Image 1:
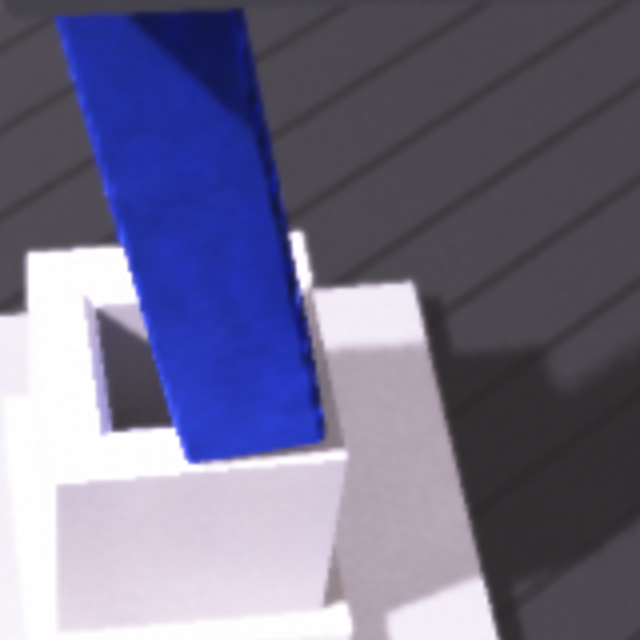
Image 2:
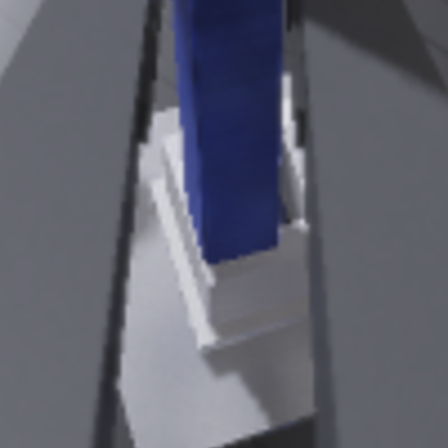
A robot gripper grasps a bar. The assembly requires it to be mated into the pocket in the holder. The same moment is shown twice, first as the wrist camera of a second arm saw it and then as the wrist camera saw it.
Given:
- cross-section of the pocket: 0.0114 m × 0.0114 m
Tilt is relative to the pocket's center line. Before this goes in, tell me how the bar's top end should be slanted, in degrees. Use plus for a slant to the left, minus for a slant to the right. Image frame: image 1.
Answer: -12°
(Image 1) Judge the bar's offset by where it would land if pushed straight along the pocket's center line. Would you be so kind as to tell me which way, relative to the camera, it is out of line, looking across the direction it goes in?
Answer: Toward the camera
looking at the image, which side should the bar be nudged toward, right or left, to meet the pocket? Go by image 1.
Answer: left
